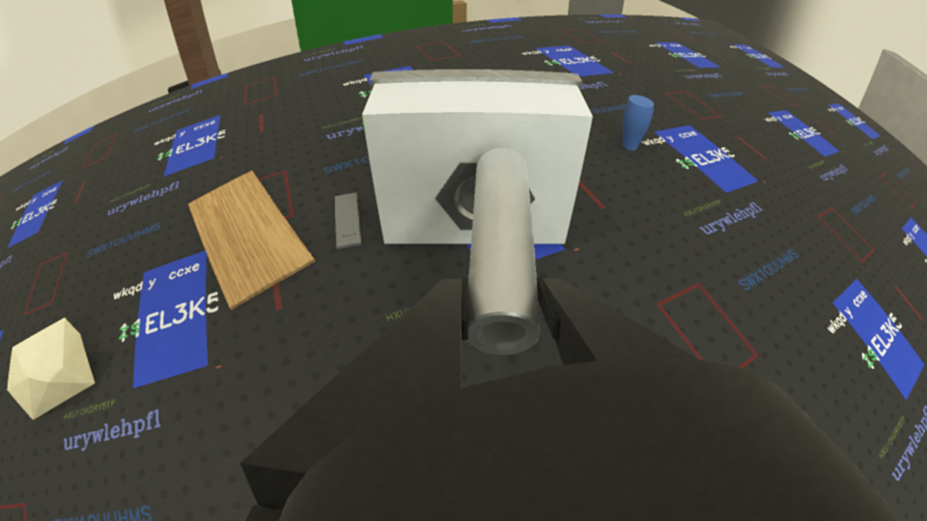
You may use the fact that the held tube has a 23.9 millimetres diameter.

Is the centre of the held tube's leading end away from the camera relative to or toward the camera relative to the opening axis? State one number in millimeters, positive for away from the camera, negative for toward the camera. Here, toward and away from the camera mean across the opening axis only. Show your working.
Tip at (501, 169), opening at (485, 198)
Gap along the axis ≈ 8.3 mm
Pushed straight in, it lands at (500, 159)
Its miss has a component of 37.7 px toward the camera
Scale that way ≈ 1.55 px/mm
Offset = 37.7 / 1.55 = 24.3 mm
Answer: -24.3

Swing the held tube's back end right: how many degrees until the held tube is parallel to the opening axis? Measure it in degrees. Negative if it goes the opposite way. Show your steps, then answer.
Tip at (501, 169)
50 mm back along its center line: (502, 240)
If it were straight, that would be at (510, 245)
The difference has a component of 7.3 px left
At about 2.57 px/mm, that's 7.3 / 2.57 = 2.8 mm
Its back end leans asin(2.8 / 50) = 3° that way, so its tip points right
Answer: +3

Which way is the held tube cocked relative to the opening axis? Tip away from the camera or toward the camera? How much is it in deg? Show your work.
Tip at (501, 169)
50 mm back along its center line: (502, 240)
If it were straight, that would be at (510, 245)
The difference has a component of 4.6 px toward the camera
At about 1.79 px/mm, that's 4.6 / 1.79 = 2.6 mm
Its back end leans asin(2.6 / 50) = 3° that way, so its tip points away from the camera
Answer: Away, 3°
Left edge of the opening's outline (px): (458, 201)
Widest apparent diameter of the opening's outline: 54 px
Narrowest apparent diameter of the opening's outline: 41 px
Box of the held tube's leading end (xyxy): [476, 148, 526, 189]
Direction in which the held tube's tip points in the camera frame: [0.06, -0.71, 0.70]
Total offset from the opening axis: 26.0 mm
